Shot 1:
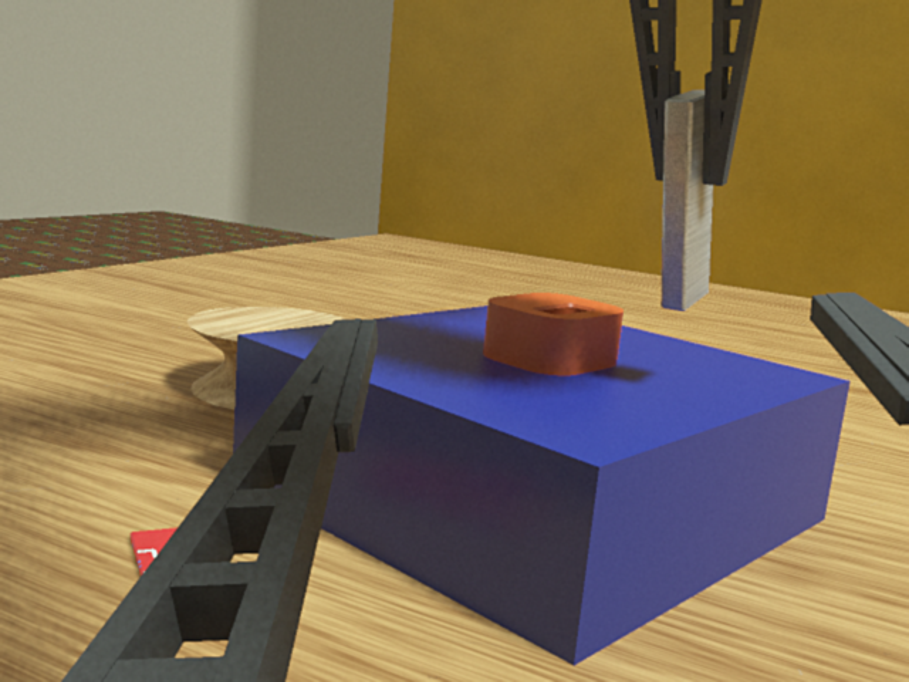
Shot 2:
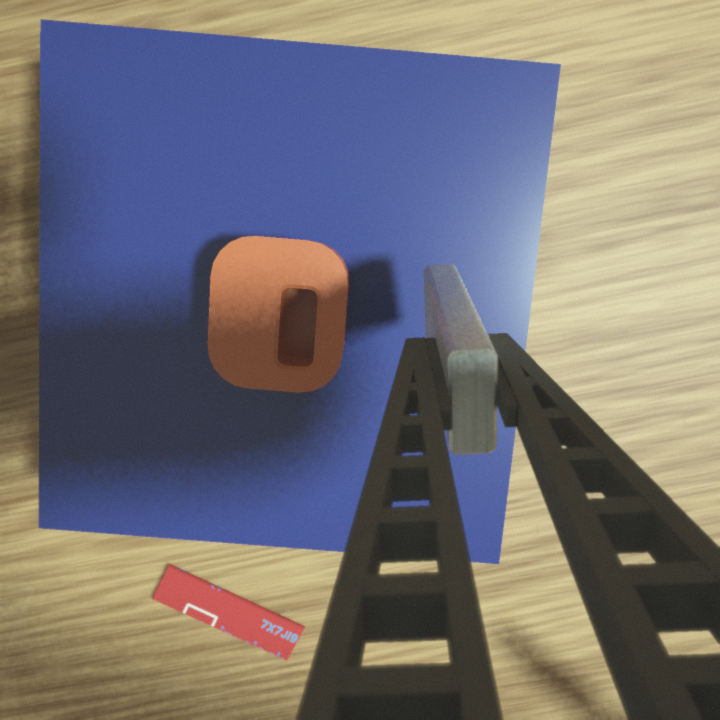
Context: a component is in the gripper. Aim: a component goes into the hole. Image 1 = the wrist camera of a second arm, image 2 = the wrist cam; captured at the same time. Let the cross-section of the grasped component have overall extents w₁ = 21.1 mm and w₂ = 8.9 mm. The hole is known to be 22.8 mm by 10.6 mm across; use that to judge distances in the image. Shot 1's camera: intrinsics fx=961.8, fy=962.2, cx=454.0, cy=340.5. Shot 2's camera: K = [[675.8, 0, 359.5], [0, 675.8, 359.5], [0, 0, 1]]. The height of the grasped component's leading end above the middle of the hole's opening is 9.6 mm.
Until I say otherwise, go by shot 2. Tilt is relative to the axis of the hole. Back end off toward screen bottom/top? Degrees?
Toward screen bottom, 12°
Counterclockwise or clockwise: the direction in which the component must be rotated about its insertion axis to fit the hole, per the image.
clockwise
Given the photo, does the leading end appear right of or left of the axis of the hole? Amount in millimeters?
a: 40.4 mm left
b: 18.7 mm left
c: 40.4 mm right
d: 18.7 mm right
c
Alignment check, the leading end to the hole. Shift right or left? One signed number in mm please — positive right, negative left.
-40.4
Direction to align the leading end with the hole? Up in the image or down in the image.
down
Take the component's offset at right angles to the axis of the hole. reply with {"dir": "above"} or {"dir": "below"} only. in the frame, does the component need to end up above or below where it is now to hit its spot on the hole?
{"dir": "below"}
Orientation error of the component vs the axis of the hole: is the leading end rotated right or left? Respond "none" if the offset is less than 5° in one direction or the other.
none
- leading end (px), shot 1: (684,300)
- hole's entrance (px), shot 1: (564,308)
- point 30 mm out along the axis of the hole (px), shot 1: (574,223)
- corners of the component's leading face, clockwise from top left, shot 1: (661,308), (685,290), (707,293), (683,311)
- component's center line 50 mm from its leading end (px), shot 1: (689,148)
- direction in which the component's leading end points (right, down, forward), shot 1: [0.06, 0.93, 0.37]
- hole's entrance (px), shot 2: (297,328)
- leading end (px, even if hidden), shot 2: (440,301)
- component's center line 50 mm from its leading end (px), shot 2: (462,370)
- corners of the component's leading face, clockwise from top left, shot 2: (425,266), (454,265), (455,334), (427,336)
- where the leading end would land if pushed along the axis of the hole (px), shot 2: (436,298)
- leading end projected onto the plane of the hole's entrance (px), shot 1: (680,329)
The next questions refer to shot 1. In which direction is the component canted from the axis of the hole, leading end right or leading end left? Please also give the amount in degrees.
right, 6°
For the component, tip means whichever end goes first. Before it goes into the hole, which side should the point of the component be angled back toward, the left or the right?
It should be angled back toward the left.
